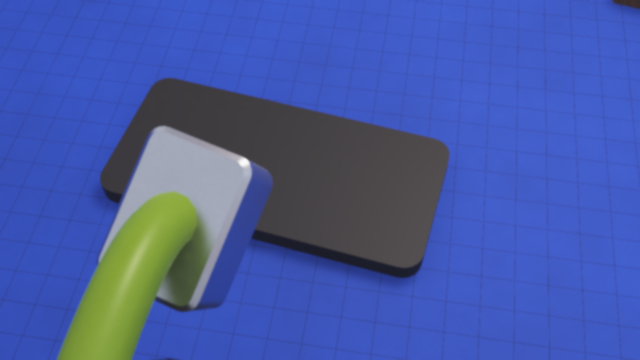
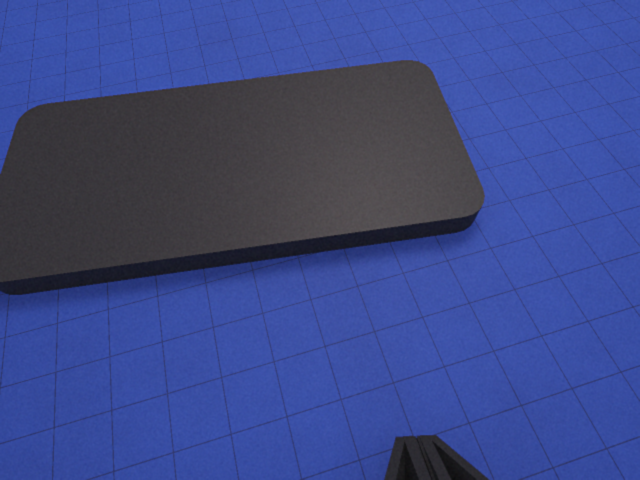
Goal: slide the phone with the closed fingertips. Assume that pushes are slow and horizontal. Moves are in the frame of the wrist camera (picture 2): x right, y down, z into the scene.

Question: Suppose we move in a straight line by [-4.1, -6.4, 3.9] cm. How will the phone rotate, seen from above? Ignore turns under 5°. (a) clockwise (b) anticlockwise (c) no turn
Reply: c

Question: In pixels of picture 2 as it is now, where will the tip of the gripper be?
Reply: [257, 191]

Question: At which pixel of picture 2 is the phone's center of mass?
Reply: [235, 162]

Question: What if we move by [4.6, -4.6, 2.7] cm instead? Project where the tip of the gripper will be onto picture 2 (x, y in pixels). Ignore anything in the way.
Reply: [555, 249]
